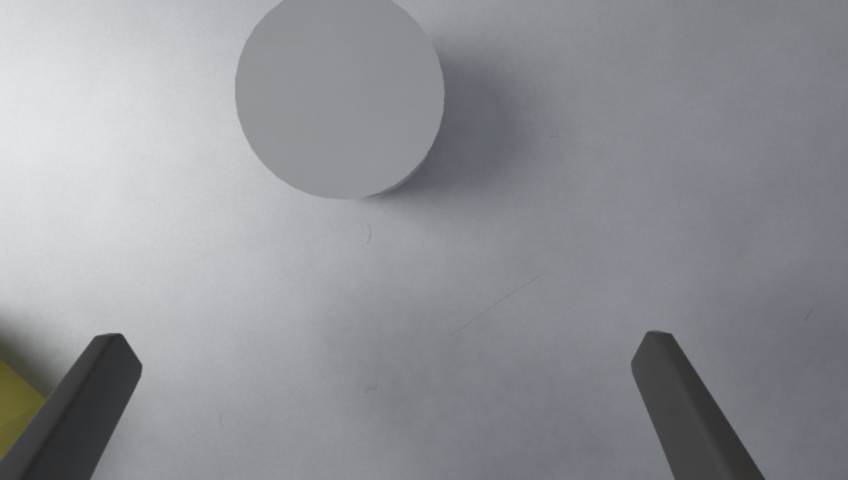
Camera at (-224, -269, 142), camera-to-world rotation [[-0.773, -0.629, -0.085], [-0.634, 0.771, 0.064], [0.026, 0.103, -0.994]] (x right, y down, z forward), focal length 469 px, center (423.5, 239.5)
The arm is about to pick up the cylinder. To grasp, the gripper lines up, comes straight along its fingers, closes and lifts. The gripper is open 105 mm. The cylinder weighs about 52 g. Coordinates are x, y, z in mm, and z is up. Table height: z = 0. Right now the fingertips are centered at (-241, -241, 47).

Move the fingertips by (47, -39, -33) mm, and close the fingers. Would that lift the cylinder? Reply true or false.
true

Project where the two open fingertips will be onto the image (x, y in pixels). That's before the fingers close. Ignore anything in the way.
(148, 87) and (547, 91)
